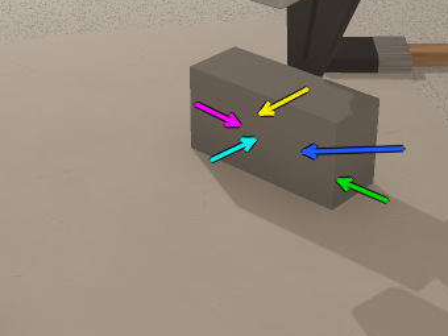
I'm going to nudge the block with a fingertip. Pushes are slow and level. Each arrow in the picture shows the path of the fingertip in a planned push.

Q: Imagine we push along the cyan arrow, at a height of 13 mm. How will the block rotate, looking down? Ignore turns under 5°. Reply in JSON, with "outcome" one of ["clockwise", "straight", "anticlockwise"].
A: {"outcome": "clockwise"}
